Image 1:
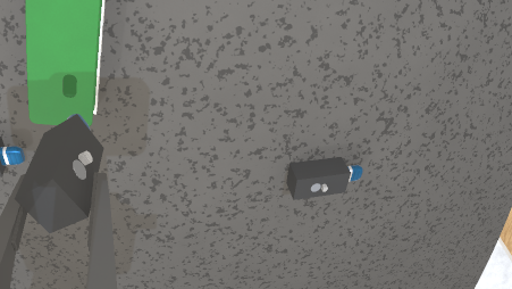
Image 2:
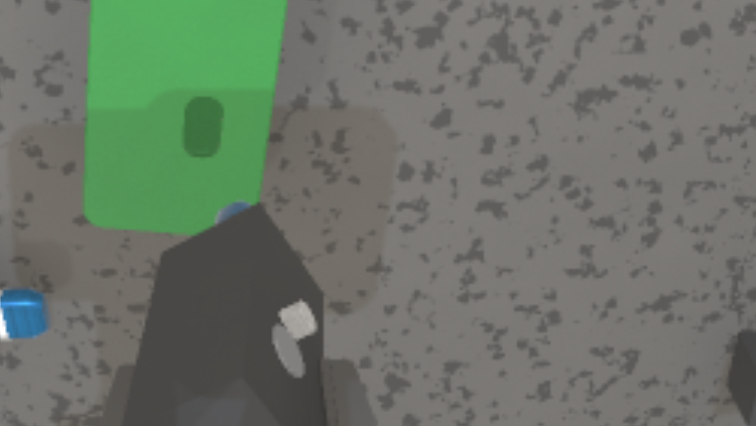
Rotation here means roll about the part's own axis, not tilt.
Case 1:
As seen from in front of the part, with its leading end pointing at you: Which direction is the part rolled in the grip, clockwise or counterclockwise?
clockwise
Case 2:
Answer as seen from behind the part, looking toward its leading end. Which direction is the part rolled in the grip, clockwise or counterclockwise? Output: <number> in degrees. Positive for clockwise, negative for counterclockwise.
-32
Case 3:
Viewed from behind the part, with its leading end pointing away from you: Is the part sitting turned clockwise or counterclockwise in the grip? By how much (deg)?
counterclockwise, 32°
